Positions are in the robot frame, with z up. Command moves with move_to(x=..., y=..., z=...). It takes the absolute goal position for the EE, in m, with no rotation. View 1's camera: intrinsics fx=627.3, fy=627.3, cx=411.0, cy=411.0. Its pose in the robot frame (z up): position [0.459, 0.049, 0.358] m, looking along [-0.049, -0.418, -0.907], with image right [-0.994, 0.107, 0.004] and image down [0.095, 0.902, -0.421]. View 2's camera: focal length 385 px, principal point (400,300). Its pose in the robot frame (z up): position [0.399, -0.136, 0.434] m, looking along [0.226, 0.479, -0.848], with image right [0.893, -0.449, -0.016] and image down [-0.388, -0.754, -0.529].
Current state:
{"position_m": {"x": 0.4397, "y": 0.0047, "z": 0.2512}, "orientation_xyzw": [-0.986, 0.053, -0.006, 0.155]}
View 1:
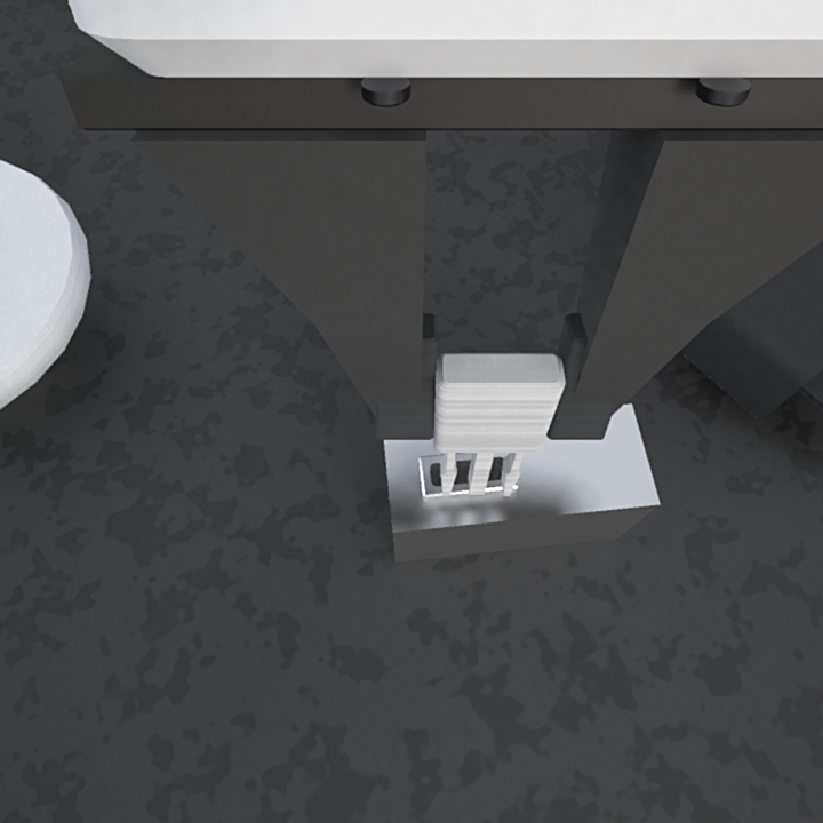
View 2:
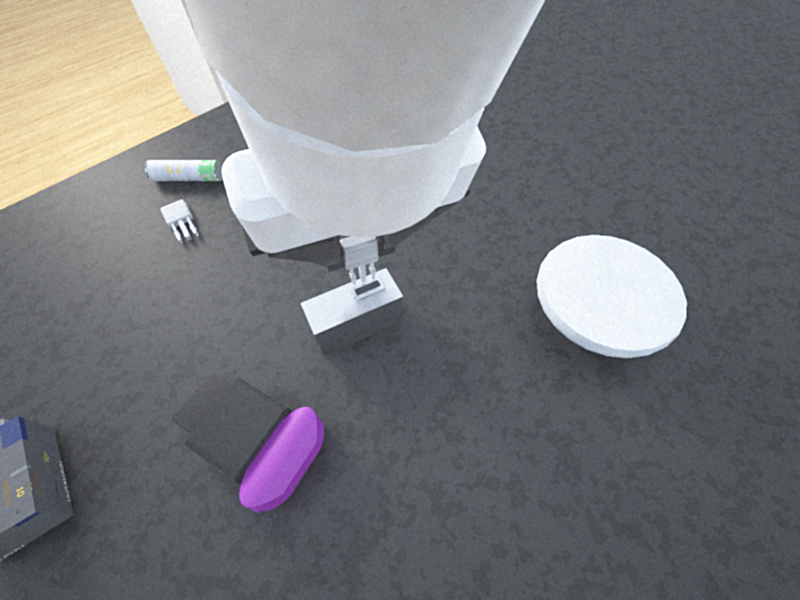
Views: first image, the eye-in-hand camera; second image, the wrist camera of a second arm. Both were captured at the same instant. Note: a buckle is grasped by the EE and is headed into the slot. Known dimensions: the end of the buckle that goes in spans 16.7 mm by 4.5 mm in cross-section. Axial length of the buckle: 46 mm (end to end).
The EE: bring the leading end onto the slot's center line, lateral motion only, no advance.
move_to(x=0.4404, y=-0.0001, z=0.2512)
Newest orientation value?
[-0.986, 0.053, -0.006, 0.155]
